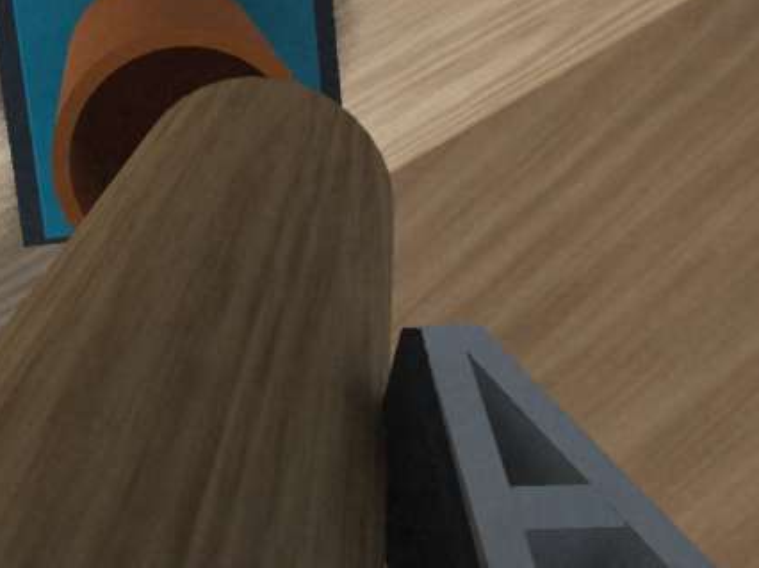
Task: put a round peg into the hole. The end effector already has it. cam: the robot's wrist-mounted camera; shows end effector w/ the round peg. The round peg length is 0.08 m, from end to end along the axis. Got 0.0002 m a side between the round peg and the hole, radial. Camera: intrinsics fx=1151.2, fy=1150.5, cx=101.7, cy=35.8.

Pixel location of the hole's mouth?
[186, 161]
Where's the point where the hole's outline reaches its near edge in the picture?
[150, 51]
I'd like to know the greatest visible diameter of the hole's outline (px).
235
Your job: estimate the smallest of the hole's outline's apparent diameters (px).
224
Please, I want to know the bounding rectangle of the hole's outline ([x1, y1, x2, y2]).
[68, 46, 303, 272]
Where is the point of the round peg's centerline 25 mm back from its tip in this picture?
[219, 316]
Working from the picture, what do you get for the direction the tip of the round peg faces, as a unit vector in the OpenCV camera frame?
[0.25, -0.20, 0.95]
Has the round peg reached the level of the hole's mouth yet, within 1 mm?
no
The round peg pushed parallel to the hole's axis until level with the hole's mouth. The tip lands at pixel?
[242, 161]
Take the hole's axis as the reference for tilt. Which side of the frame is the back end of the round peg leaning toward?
Left
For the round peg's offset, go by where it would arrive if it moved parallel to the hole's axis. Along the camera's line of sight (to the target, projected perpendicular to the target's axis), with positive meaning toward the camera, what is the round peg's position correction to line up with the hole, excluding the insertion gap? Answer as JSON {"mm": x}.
{"mm": 1.9}
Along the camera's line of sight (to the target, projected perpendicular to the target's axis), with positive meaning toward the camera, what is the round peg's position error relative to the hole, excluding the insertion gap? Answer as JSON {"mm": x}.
{"mm": -1.9}
